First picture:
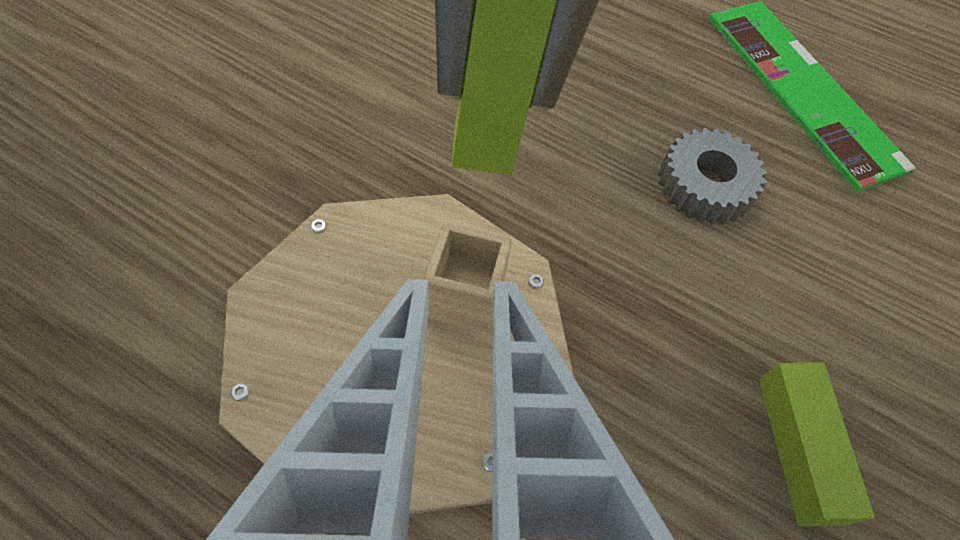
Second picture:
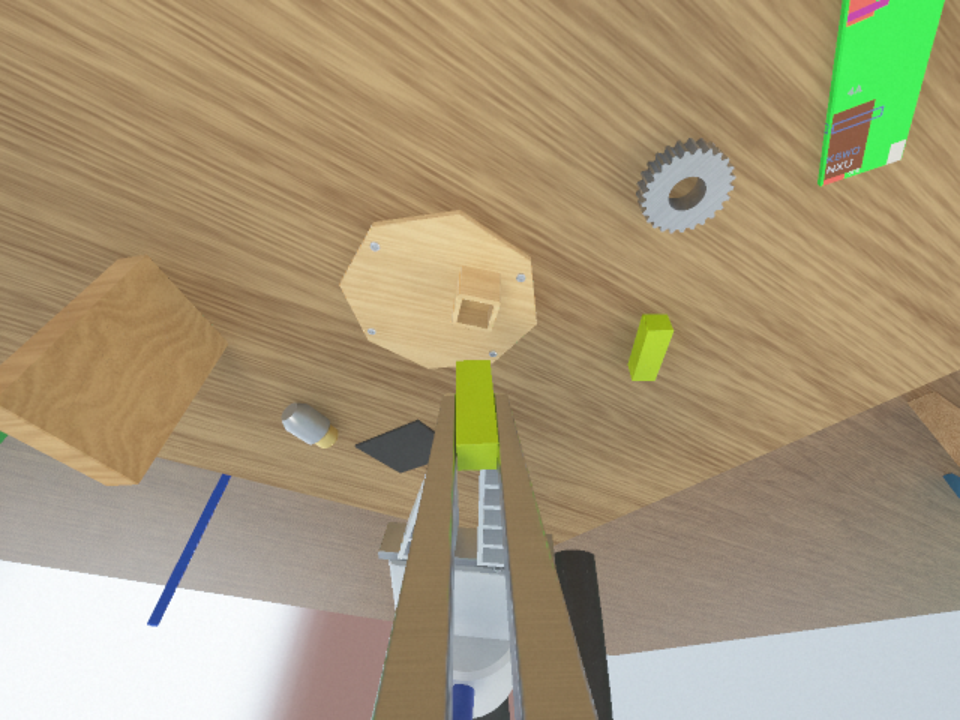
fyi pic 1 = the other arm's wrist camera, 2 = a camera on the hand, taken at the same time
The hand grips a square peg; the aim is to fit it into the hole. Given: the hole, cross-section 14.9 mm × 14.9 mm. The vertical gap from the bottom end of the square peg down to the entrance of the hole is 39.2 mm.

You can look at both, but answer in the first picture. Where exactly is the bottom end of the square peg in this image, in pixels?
[482, 152]
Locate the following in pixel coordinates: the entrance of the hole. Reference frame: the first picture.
[468, 258]
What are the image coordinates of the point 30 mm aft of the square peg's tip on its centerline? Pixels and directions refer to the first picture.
[506, 28]
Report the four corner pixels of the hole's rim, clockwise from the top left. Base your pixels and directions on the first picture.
[449, 230], [501, 243], [488, 289], [434, 275]
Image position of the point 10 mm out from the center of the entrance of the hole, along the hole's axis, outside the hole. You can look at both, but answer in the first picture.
[470, 239]
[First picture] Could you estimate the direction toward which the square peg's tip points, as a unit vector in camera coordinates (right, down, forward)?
[-0.15, 0.61, 0.78]
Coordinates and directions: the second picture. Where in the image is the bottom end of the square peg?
[473, 372]
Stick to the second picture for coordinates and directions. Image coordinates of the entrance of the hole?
[475, 314]
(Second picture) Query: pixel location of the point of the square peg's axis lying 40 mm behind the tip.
[477, 455]
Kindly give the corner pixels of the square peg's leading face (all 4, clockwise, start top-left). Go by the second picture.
[455, 360], [490, 359], [489, 384], [457, 385]
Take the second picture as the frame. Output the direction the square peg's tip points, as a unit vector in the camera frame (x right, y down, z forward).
[-0.04, -0.63, 0.78]
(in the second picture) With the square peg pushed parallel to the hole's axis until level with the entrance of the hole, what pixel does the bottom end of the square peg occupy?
[477, 307]
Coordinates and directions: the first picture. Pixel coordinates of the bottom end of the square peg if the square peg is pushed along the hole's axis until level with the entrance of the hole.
[474, 245]
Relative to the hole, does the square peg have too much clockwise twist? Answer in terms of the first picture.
No.
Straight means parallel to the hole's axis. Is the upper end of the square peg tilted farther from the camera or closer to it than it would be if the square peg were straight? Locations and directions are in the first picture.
farther
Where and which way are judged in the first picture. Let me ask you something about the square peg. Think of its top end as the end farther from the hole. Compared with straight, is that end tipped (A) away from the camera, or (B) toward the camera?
A
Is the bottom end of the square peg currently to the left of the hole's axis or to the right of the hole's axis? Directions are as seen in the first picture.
right
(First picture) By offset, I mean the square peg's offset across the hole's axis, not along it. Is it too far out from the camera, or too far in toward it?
Too far out from the camera, 4 mm.
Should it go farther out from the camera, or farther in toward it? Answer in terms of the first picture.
Farther in toward the camera, 4 mm.
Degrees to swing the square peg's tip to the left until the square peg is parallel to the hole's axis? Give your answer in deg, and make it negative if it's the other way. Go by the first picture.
-5
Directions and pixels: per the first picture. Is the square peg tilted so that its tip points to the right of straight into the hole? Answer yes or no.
no
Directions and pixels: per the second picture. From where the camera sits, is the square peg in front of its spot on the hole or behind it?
in front
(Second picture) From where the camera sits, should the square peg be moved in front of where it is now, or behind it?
behind
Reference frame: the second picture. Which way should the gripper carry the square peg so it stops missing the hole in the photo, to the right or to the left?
It should carry it to the left.
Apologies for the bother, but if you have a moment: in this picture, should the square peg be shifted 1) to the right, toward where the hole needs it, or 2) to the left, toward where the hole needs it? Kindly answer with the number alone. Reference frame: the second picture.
2
